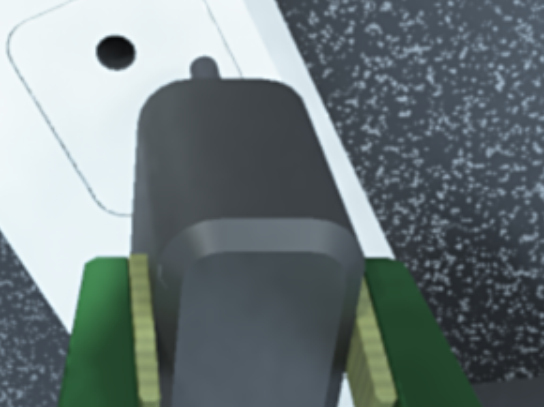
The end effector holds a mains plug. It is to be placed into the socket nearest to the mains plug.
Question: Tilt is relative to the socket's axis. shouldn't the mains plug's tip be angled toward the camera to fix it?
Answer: yes
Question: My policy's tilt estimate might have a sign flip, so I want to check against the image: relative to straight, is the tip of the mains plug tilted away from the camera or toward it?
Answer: The tip is tilted away from the camera.
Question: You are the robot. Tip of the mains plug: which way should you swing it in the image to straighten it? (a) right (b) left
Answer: a
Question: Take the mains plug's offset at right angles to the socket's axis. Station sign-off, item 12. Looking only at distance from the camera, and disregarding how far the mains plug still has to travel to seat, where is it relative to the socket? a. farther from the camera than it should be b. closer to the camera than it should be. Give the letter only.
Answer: b
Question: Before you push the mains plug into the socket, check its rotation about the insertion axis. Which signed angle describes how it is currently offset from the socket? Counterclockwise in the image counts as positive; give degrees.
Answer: -29°
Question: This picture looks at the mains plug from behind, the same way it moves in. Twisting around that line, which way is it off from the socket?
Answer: Clockwise.
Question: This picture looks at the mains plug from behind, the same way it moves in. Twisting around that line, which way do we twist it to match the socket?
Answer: Counterclockwise.
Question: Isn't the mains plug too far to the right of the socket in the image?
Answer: Yes
